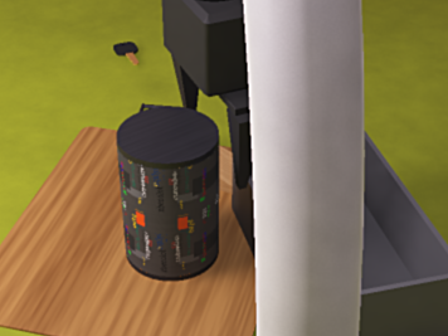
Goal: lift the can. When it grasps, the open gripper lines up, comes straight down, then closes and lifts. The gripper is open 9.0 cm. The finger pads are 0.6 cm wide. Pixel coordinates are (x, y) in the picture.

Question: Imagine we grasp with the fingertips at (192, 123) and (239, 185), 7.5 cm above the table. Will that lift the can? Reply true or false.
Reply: false
